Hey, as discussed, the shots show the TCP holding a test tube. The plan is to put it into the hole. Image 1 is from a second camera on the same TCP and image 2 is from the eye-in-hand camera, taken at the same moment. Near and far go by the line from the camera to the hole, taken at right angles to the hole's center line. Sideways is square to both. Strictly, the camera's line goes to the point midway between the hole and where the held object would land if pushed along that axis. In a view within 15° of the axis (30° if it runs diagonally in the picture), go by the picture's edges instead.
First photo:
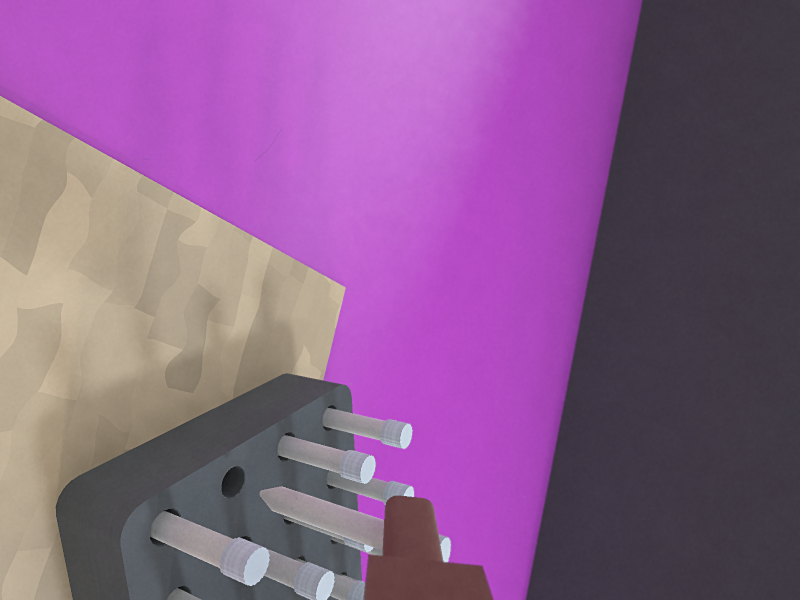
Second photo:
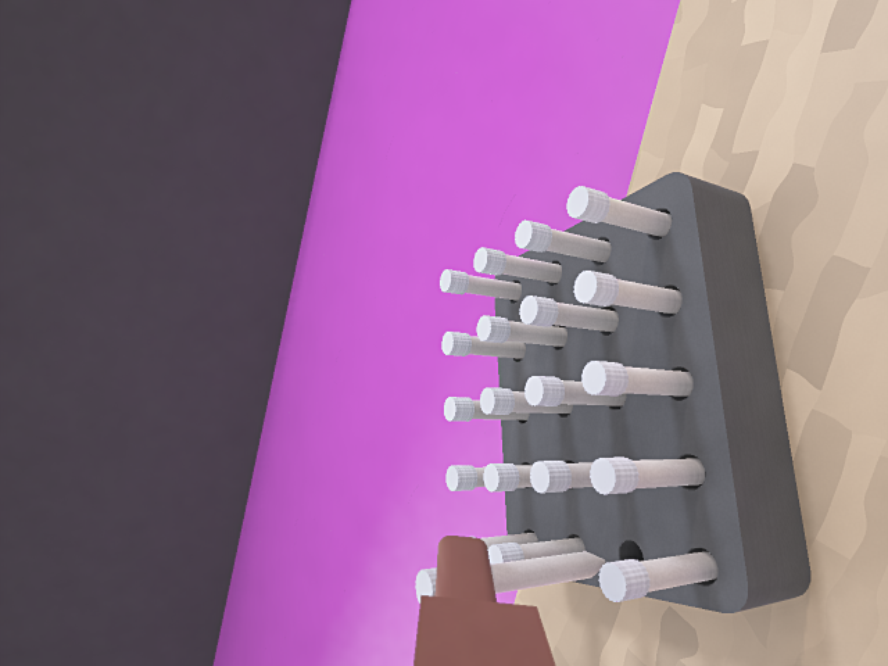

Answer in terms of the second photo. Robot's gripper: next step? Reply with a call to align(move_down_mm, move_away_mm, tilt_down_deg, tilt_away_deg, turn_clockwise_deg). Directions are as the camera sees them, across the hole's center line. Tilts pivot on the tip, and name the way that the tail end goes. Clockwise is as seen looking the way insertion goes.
align(-0.4, 0.9, 0, 0, 0)
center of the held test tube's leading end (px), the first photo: [261, 493]
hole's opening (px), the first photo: [233, 482]
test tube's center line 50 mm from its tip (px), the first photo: [385, 535]
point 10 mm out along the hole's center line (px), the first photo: [254, 489]
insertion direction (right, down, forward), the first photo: [-0.87, -0.09, 0.49]
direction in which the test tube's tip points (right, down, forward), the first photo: [-0.87, -0.09, 0.49]
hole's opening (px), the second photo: [630, 556]
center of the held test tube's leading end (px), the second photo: [603, 562]
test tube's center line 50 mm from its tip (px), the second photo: [481, 580]
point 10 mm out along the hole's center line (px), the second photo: [610, 559]
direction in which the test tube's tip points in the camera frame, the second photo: [0.86, 0.09, 0.50]
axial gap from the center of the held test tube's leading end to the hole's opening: 14 mm
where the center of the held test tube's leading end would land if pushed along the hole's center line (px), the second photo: [632, 557]
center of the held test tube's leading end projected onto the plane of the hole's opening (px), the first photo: [231, 482]
